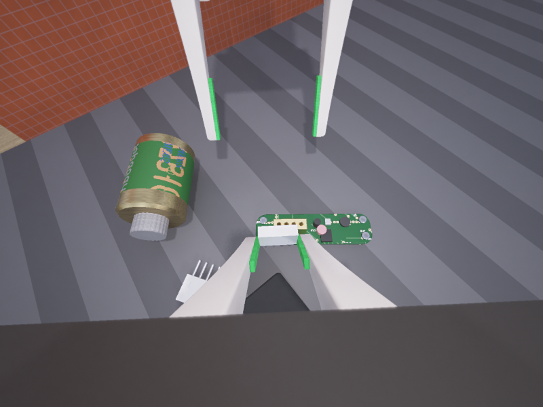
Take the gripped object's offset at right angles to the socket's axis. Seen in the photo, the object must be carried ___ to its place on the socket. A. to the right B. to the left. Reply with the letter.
A
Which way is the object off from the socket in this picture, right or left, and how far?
Left, 7.7 mm
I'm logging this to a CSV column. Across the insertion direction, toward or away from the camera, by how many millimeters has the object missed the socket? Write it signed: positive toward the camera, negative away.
16.5
